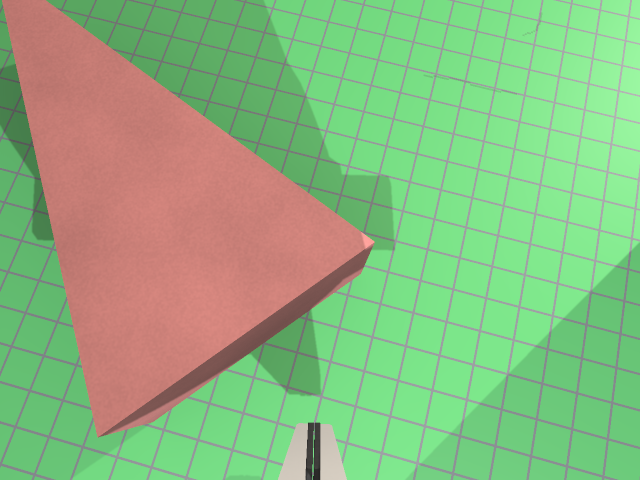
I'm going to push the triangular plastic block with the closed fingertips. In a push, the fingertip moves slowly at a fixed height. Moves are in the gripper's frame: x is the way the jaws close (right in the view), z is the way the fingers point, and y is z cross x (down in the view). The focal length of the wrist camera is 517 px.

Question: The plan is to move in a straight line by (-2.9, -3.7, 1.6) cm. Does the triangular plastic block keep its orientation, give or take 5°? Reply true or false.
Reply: true

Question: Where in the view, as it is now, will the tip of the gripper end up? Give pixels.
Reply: (216, 277)
